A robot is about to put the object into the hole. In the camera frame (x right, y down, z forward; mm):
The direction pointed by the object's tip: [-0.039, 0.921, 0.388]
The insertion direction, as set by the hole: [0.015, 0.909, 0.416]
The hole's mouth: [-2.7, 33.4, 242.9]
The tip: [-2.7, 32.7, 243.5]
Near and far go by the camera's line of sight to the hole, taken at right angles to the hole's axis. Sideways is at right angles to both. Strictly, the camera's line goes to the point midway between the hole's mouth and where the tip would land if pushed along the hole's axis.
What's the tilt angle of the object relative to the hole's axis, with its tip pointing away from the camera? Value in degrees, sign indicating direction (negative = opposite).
-2
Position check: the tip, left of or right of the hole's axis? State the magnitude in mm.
Right, 0.1 mm
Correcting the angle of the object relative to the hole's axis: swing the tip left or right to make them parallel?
Right
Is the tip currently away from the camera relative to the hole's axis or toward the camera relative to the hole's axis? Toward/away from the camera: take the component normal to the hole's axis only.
Away
